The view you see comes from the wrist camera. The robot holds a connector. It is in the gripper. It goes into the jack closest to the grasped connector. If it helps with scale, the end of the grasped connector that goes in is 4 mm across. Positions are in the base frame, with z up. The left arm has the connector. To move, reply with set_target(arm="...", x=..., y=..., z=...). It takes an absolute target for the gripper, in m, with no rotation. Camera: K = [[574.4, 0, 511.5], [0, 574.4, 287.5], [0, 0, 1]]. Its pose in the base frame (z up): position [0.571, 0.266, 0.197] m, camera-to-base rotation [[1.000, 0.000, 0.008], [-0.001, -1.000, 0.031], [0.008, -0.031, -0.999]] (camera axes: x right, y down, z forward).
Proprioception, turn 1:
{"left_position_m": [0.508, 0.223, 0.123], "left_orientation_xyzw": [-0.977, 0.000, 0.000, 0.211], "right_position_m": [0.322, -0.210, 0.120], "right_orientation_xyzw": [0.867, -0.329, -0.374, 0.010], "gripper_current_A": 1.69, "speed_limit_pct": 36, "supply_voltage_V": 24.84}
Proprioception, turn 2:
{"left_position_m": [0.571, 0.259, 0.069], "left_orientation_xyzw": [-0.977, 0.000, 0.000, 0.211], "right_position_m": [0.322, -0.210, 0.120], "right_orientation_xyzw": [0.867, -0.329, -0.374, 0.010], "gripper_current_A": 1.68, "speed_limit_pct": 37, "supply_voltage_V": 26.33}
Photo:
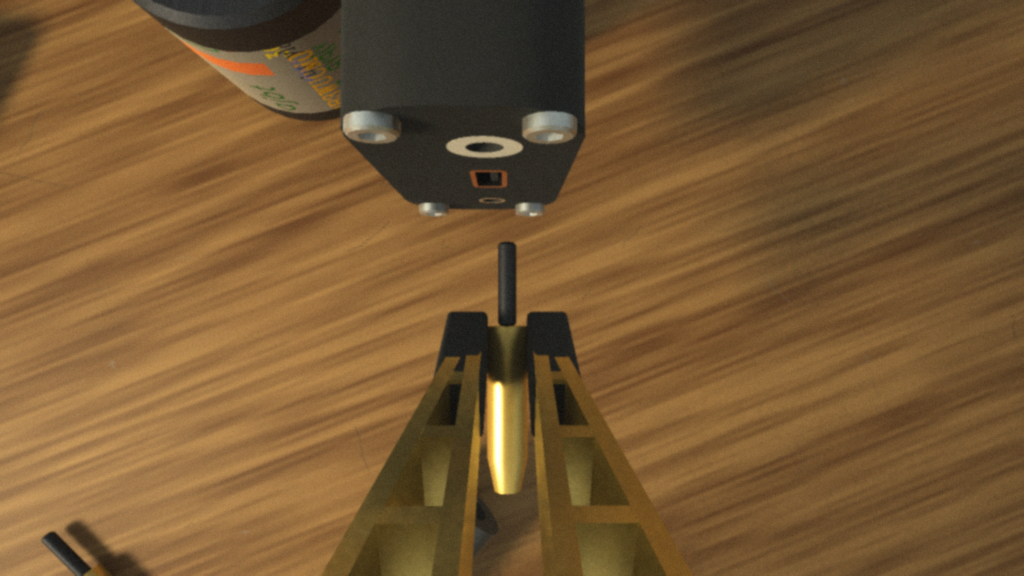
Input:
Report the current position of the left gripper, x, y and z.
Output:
[0.571, 0.259, 0.069]
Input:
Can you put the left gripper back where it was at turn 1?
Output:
set_target(arm="left", x=0.508, y=0.223, z=0.123)
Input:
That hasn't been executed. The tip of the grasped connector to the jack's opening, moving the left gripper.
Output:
set_target(arm="left", x=0.568, y=0.269, z=0.065)
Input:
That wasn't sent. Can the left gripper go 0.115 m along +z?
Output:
set_target(arm="left", x=0.571, y=0.259, z=0.184)
